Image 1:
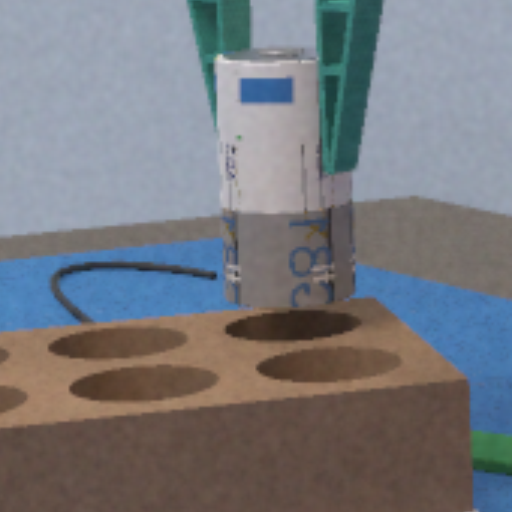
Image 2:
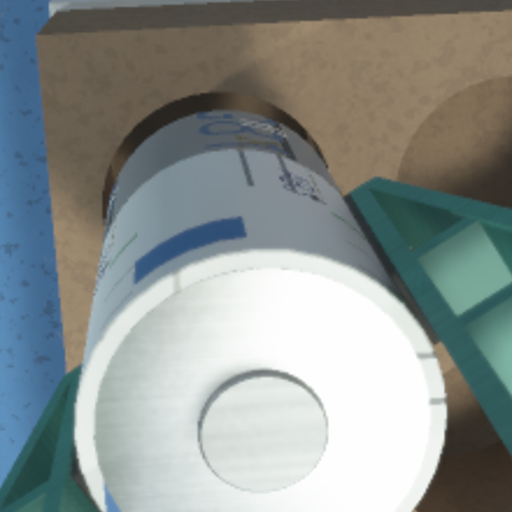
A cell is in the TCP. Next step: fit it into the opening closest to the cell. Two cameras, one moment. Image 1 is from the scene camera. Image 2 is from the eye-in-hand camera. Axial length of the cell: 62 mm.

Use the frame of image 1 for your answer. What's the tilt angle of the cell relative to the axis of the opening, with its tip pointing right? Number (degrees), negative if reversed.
0
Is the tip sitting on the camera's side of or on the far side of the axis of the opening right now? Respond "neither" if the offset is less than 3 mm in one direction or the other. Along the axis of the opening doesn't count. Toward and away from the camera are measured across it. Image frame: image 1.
neither
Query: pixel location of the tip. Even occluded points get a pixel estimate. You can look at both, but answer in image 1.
(290, 294)
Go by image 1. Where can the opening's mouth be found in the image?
(292, 325)
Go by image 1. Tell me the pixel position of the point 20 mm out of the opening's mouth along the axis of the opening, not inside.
(289, 247)
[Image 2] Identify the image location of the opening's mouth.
(218, 206)
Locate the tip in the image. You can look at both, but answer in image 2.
(224, 224)
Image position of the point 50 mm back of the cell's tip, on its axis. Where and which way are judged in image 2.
(252, 374)
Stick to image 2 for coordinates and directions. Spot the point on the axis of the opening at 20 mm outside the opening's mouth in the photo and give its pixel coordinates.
(225, 249)
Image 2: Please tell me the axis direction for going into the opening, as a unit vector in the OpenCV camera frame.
[-0.06, -0.27, 0.96]
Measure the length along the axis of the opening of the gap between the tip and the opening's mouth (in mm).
8 mm
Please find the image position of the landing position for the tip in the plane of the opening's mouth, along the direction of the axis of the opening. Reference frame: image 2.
(221, 207)
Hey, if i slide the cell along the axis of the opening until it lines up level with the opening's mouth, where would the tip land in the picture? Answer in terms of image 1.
(292, 326)
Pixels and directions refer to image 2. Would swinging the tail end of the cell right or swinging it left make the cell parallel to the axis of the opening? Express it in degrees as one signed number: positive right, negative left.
0
